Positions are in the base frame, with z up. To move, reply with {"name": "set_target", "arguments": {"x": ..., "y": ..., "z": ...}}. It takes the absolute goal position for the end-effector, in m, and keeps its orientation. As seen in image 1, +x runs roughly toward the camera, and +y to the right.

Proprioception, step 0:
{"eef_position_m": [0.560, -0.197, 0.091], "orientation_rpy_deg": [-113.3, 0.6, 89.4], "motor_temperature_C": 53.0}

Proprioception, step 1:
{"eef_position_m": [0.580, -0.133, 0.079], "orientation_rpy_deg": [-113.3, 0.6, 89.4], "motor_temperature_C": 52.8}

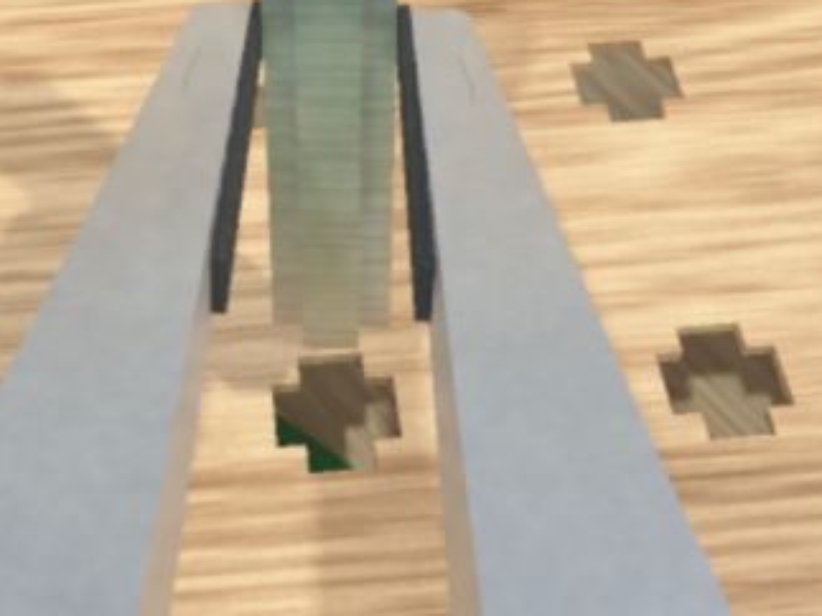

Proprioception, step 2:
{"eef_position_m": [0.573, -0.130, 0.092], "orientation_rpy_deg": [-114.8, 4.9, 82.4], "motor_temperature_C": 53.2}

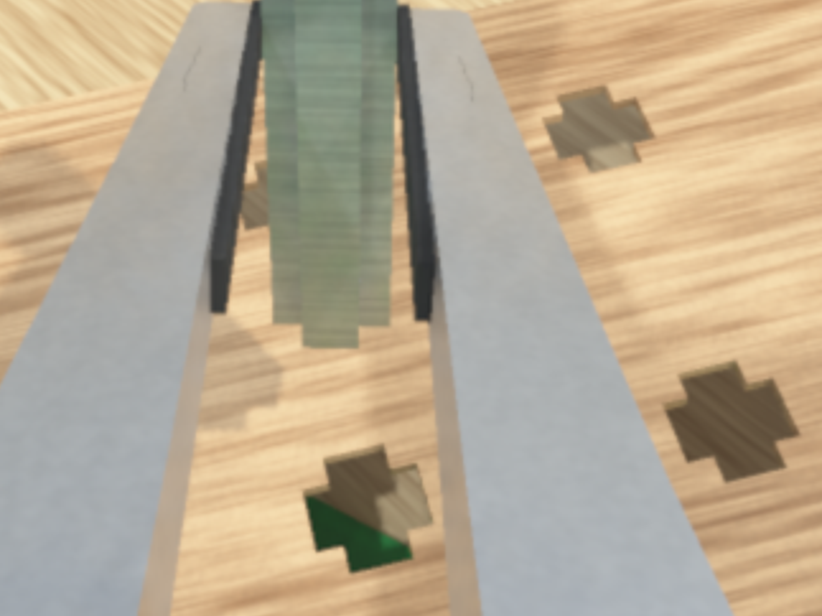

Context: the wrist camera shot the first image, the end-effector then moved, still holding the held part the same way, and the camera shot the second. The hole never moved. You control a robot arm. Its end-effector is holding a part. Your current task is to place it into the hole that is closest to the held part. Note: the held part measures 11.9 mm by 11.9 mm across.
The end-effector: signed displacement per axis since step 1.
[-0.007, 0.003, 0.013]
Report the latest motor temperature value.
53.2 C
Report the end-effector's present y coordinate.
-0.130 m
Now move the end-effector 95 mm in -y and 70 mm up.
{"name": "set_target", "arguments": {"x": 0.573, "y": -0.225, "z": 0.162}}
